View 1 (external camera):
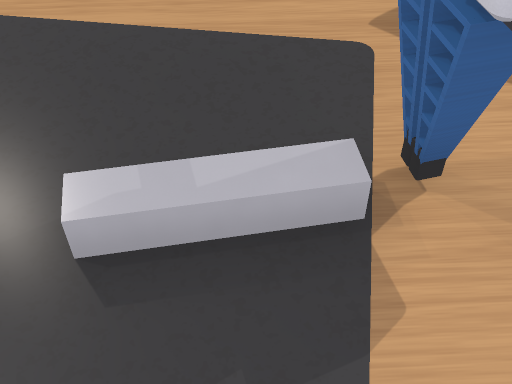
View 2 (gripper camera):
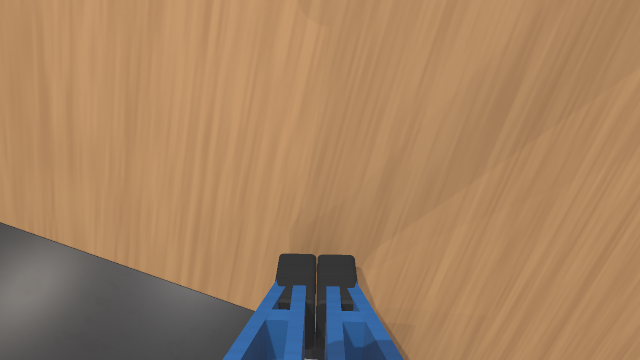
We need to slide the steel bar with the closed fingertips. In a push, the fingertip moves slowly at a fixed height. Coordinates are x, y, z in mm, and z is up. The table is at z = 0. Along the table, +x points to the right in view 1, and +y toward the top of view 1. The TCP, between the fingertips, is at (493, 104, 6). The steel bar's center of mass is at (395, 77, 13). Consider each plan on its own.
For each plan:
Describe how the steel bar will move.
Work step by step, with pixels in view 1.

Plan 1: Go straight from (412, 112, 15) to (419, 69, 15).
Center of mass: (217, 196)
Path: (254, 140) to (271, 206)
Looking along the push, its line passes 22 mm left of the center of mass.
Pushing on the left turns it clockwise.
Answer: It slides, and turns clockwise by about 30° (seen from above).

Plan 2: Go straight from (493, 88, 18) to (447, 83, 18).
Center of mass: (217, 196)
Path: (431, 170) to (333, 178)
The line of the push goes through the center of mass.
That leaves almost no lever to turn it.
Answer: It slides along with almost no turn.

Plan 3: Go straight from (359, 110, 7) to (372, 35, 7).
Center of mass: (217, 196)
Path: (148, 155) to (158, 281)
Looking along the push, its line passes 30 mm right of the center of mass.
Pushing on the right turns it counterclockwise.
Answer: It slides, and turns counterclockwise by about 45° (seen from above).

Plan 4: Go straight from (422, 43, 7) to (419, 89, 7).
Center of mass: (217, 196)
Path: (279, 265) to (269, 186)
Looking along the push, its line passes 24 mm right of the center of mass.
Pushing on the right turns it counterclockwise.
Answer: It slides, and turns counterclockwise by about 25° (seen from above).

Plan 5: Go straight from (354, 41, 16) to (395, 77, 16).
Center of mass: (217, 196)
Path: (113, 258) to (216, 192)
The line of the push goes through the center of mass.
The fingertip meets that side 58° from head-on, so it slides along it, and the force ends up left of the center of mass.
That turns it clockwise.
Answer: It slides, and turns clockwise by about 15° (seen from above).

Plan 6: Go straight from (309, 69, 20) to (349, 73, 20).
Center of mass: (217, 196)
Path: (18, 199) to (112, 192)
The line of the push goes through the center of mass.
That leaves almost no lever to turn it.
Answer: It slides along with almost no turn.
